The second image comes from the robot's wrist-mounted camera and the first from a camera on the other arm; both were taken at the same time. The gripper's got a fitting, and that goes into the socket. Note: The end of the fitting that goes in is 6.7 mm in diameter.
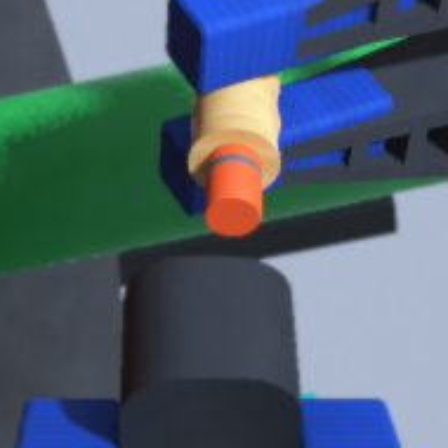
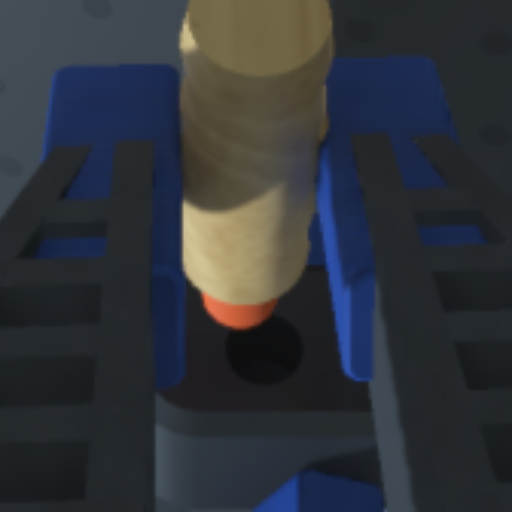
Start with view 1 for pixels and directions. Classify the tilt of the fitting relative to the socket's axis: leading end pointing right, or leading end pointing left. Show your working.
Leading end at (232, 217)
20 mm back along its center line: (235, 106)
If it were straight, that would be at (227, 105)
The difference has a component of 8.1 px right
At about 7.82 px/mm, that's 8.1 / 7.82 = 1.0 mm
Its tail end leans asin(1.0 / 20) = 3° that way, so its leading end points left
So: left

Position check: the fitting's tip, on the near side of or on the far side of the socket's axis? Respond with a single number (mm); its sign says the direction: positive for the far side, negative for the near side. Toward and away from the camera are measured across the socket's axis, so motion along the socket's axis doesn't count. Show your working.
View 1: leading end at (232, 217), socket at (215, 324)
View 2: leading end at (239, 294), socket at (264, 348)
Let g be the gap along the axis, d the offset away from view 1's camera, and s the offset to the right in view 1
s ≈ 2.4 mm
In view 1 it looks 12.5 mm out along the axis: 0.77 g - 0.64 d + 0.01 s = 12.5
In view 2 it looks -2.5 mm across the axis (right is positive): 1.0 d + 0.01 s = -2.5
Solving: g = 14.1 mm, d = -2.5 mm
So: -2.5

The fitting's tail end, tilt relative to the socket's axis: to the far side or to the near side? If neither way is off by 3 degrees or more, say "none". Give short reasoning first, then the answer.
Leading end at (232, 217)
20 mm back along its center line: (235, 106)
If it were straight, that would be at (227, 105)
The difference has a component of 1.9 px to the far side
At about 5.9 px/mm, that's 1.9 / 5.9 = 0.3 mm
Its tail end leans asin(0.3 / 20) = 1° that way, so its leading end points to the near side
So: none
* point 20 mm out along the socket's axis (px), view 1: (211, 197)
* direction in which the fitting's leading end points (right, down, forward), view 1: [-0.03, 0.68, -0.74]
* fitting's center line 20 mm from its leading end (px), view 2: (247, 179)
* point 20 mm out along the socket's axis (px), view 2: (270, 237)
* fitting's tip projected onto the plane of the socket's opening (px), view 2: (237, 370)
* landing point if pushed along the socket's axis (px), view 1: (236, 309)
